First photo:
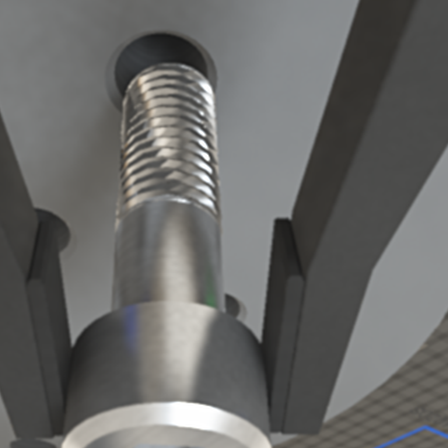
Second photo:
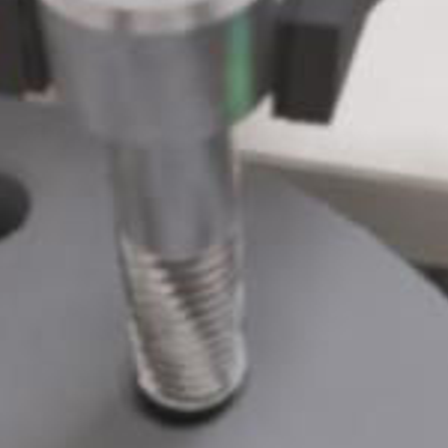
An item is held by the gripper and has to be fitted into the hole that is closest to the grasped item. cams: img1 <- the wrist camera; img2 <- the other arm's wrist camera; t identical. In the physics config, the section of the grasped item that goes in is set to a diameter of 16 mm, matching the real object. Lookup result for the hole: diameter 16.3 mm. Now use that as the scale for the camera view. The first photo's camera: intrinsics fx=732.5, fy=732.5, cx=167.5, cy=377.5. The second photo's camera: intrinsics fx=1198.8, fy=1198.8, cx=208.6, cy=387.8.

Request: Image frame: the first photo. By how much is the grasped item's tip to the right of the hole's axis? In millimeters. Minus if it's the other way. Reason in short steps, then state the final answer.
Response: Tip at (169, 102), hole at (161, 81)
Gap along the axis ≈ 4.1 mm
Pushed straight in, it lands at (169, 86)
Its miss has a component of 8.7 px to the right
Scale that way ≈ 5.74 px/mm
Offset = 8.7 / 5.74 = 1.5 mm
Answer: +1.5

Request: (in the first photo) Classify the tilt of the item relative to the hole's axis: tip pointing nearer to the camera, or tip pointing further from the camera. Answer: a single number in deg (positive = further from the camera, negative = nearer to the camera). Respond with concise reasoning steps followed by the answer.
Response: If it were straight, the item would be seen about 38° from end-on
It's seen about 35° from end-on
Its back end leans 38 - 35 = 3° nearer to the camera, so its tip points further from the camera
Answer: +3

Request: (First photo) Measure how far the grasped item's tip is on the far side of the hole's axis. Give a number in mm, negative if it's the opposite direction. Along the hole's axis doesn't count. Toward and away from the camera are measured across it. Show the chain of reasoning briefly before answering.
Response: The first photo: tip at (169, 102), hole at (161, 81)
The second photo: tip at (190, 367), hole at (183, 375)
Let g be the gap along the axis, d the offset away from the first photo's camera, and s the offset to the right in the first photo
s ≈ 1.5 mm
In the first photo it looks 3.3 mm out along the axis: 0.6 g + 0.8 d - 0.01 s = 3.3
In the second photo it looks 1.0 mm out along the axis: 0.54 g - 0.8 d - 0.24 s = 1.0
Solving: g = 4.1 mm, d = 1.1 mm
Answer: +1.1
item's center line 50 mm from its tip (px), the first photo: (167, 331)
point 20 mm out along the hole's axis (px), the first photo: (160, 162)
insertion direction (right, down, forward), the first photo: [0.00, -0.86, 0.52]
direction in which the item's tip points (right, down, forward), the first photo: [0.01, -0.82, 0.57]
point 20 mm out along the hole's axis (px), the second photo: (174, 295)
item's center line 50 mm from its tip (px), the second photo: (167, 103)
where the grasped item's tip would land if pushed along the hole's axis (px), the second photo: (192, 382)

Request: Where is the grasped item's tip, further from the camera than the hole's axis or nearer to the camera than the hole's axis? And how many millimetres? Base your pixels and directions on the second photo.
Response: nearer, 1.4 mm
